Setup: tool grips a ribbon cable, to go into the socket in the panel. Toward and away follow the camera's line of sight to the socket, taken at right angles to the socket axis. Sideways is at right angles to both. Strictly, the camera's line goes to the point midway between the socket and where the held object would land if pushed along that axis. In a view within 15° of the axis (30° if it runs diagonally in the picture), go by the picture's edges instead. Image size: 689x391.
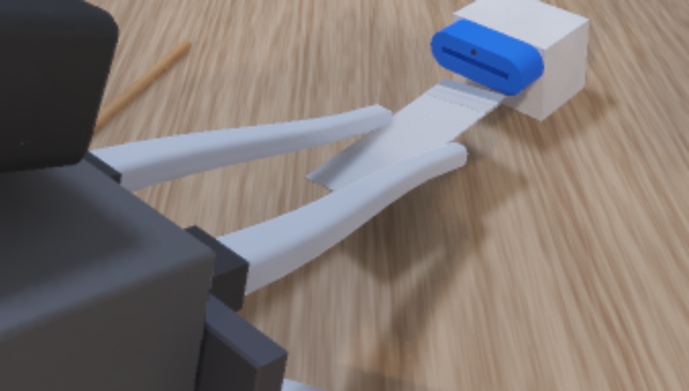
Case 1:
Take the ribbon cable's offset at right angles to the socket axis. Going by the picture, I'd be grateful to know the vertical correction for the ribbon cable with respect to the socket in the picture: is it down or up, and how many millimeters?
Up, 7.2 mm
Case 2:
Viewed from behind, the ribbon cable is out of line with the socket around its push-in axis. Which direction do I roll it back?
Clockwise
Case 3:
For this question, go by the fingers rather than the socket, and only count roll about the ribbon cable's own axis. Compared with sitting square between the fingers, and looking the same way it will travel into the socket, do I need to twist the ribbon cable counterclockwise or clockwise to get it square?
clockwise
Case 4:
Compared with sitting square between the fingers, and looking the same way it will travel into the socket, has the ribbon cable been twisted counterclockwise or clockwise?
counterclockwise
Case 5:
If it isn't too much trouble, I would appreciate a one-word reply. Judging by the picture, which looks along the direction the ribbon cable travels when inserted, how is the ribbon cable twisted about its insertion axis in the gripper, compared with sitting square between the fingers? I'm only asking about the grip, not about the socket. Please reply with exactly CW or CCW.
CCW
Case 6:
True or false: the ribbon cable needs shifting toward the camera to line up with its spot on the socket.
False
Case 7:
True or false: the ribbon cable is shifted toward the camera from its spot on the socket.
True
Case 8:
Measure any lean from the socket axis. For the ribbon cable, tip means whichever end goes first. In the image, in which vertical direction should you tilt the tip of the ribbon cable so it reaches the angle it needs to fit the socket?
Down
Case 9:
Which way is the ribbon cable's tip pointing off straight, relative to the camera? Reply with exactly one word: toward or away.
toward
